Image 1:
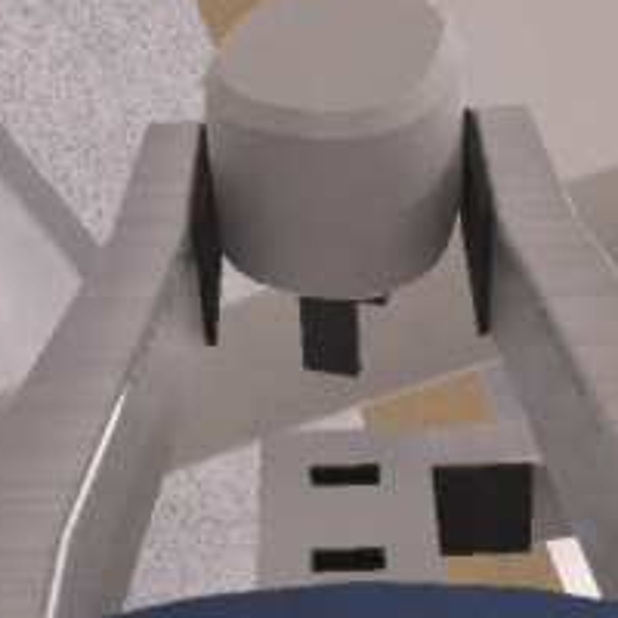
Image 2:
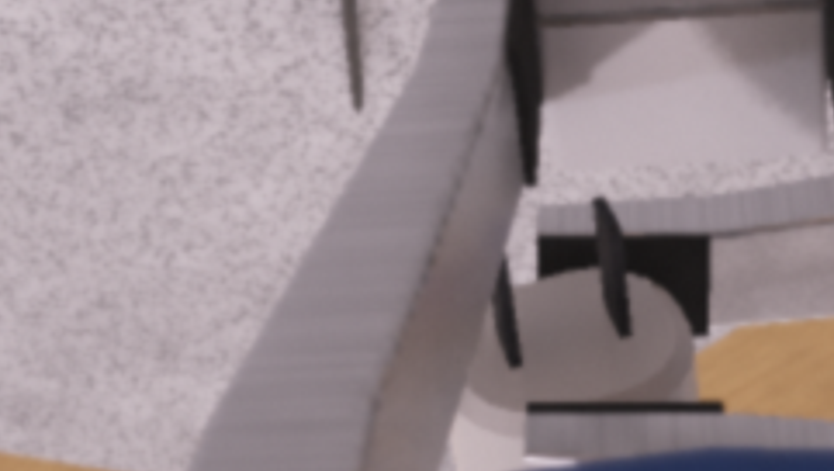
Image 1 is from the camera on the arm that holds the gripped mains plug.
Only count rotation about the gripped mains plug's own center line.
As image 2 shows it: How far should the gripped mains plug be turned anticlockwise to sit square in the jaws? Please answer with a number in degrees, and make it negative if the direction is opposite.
-17
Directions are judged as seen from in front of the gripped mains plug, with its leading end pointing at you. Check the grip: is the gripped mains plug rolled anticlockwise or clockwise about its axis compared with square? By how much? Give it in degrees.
17° anticlockwise
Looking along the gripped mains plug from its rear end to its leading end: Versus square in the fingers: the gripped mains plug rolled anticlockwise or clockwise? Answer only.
clockwise
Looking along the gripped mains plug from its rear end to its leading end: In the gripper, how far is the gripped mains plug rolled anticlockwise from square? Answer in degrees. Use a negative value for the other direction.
-17
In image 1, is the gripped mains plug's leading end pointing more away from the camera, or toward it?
away
